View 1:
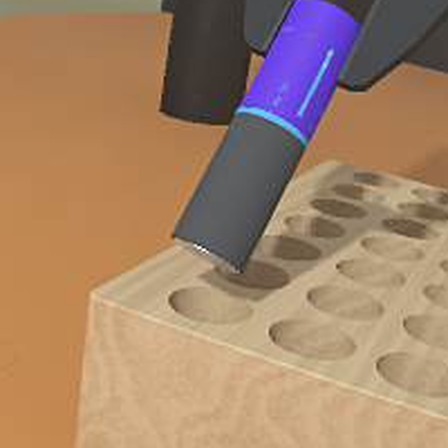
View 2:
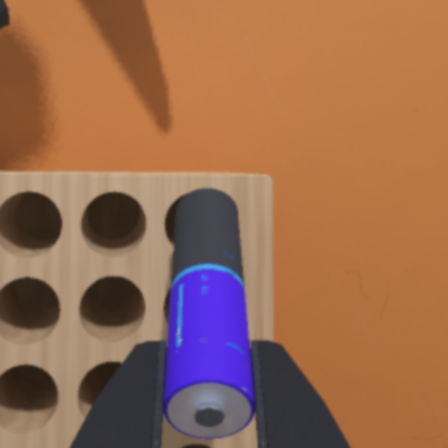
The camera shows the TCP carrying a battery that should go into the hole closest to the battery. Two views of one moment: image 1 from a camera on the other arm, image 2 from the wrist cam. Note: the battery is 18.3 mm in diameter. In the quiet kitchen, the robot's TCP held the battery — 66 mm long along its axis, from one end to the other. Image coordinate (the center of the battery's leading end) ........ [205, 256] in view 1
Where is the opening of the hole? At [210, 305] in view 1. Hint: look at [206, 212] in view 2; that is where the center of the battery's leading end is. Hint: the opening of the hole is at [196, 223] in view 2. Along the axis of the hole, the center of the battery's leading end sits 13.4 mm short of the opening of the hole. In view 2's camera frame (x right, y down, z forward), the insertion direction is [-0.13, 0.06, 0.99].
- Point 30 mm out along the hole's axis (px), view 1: [229, 183]
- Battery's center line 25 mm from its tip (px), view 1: [255, 160]
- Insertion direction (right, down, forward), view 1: [-0.13, 0.93, 0.33]
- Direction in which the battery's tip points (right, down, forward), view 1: [-0.47, 0.88, -0.13]
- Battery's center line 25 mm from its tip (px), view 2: [207, 271]
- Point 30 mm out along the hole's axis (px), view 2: [212, 234]
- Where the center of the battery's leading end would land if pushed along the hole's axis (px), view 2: [200, 209]
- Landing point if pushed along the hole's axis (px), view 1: [197, 309]
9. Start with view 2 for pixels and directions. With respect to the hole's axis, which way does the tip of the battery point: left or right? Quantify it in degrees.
7.4 degrees right
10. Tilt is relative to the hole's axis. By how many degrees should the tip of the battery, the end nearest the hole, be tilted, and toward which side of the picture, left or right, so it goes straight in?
7.4° to the left
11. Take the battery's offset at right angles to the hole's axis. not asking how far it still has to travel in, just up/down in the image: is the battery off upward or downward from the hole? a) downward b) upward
b
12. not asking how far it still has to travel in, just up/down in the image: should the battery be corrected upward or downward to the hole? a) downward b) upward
a
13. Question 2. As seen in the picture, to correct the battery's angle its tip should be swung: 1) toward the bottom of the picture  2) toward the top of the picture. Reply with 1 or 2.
1
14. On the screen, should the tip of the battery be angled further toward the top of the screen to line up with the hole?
No
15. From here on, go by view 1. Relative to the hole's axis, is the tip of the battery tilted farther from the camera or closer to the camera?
Closer
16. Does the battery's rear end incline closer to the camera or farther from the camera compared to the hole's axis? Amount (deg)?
28.2 degrees farther
